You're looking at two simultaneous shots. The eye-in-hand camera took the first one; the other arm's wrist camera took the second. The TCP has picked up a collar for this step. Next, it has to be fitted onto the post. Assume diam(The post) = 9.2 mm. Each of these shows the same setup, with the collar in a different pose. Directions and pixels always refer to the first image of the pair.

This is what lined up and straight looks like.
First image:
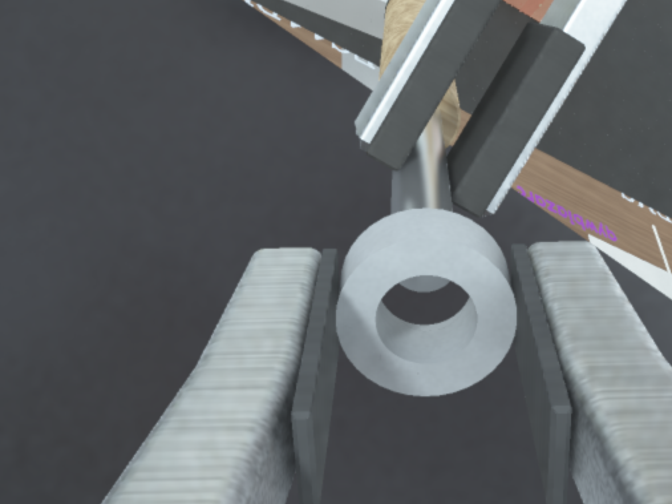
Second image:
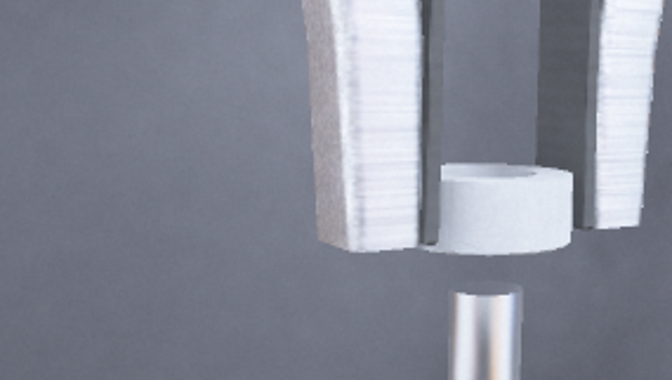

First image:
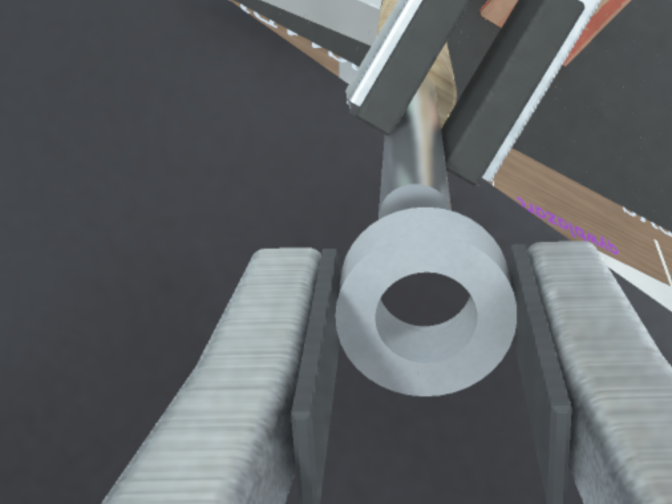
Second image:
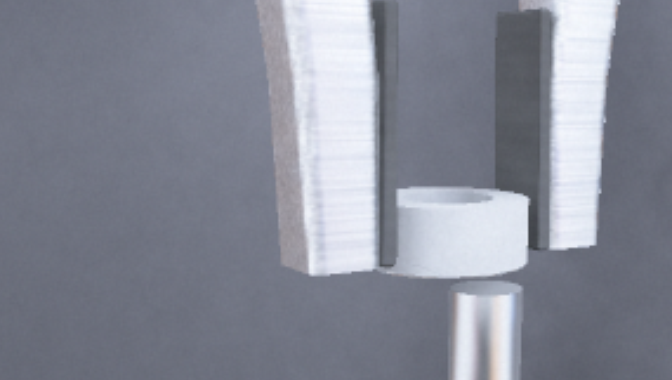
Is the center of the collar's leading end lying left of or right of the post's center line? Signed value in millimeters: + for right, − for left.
1
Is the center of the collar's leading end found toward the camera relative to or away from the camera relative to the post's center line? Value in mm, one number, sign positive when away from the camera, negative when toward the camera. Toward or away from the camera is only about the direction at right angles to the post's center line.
8
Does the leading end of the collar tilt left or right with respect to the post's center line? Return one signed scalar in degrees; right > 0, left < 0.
0
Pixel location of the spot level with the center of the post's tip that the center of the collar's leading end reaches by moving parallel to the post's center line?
[424, 277]

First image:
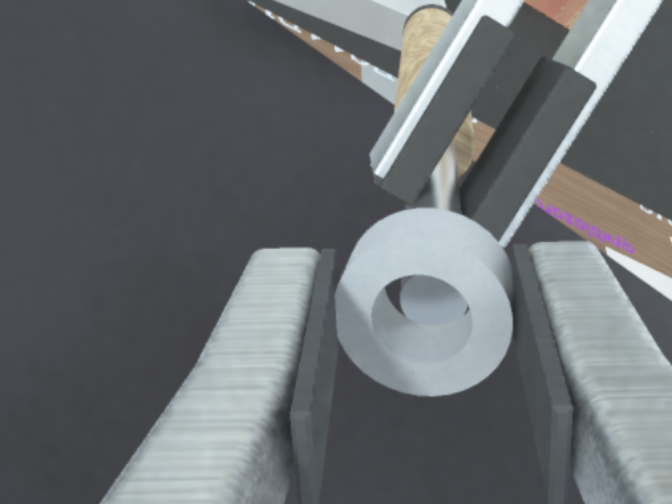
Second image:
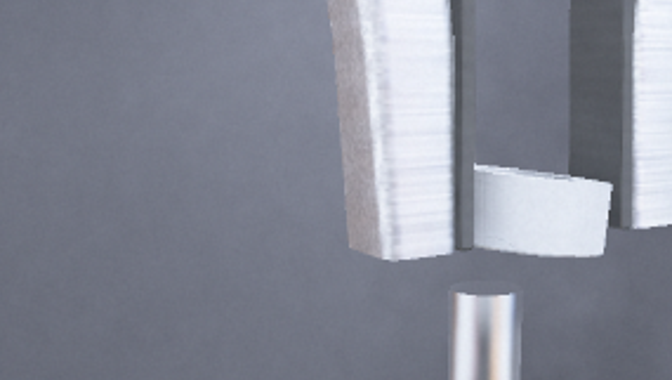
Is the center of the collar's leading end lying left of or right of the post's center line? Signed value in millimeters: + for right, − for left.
0
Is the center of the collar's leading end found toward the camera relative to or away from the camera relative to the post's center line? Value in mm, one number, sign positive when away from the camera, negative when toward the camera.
-6
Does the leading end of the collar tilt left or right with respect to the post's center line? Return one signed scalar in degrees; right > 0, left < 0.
7
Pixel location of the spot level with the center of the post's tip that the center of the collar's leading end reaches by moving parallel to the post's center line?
[430, 259]

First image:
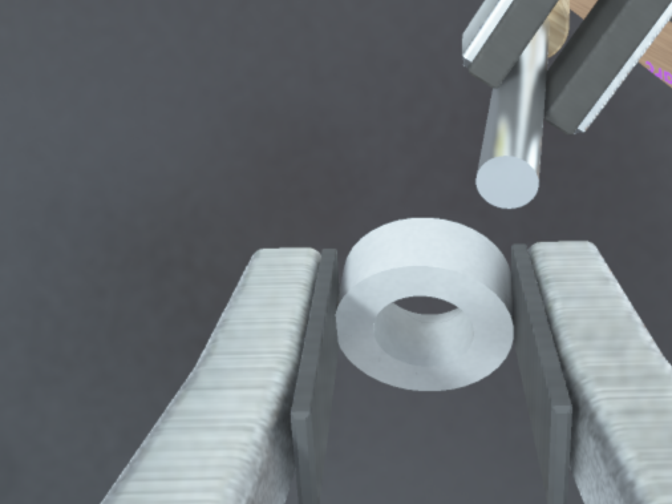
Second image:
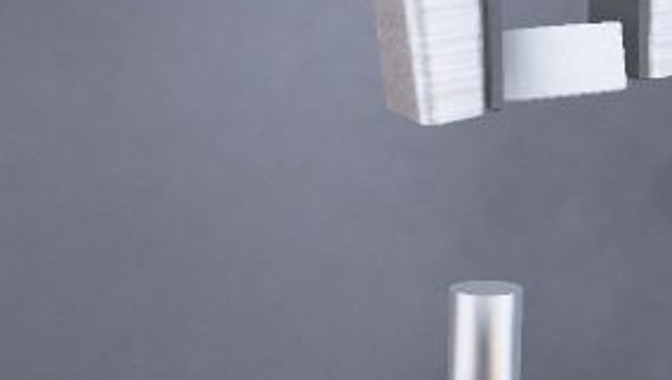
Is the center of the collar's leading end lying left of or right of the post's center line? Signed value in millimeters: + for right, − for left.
-8
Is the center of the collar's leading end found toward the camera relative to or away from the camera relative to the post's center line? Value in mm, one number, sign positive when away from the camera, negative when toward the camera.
1
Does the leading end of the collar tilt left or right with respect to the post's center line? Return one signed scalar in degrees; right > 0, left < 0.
-6
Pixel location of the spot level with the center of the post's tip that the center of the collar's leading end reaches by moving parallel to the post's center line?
[450, 178]

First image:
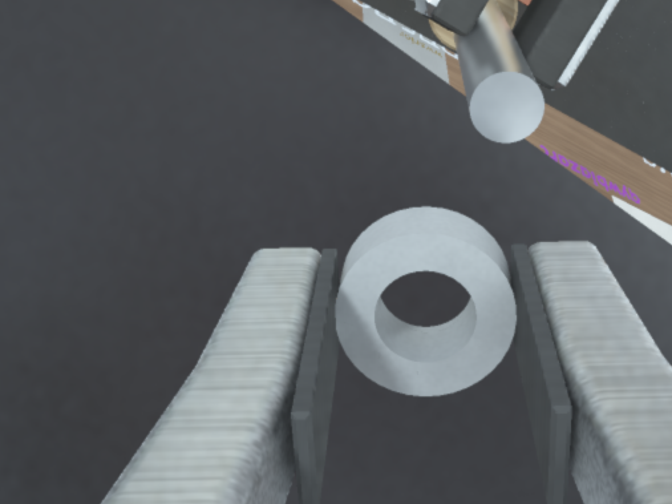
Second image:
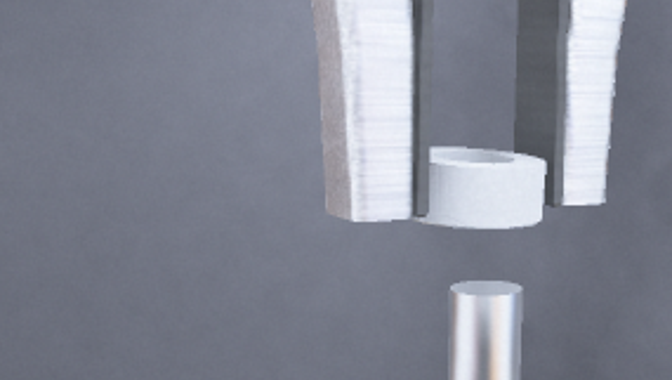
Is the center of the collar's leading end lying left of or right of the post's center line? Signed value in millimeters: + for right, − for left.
-13
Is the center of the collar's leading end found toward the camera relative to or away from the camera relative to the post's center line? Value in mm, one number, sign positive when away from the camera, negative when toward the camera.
20
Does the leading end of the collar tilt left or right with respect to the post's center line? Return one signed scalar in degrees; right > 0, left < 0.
1
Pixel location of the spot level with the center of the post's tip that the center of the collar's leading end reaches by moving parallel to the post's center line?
[424, 263]
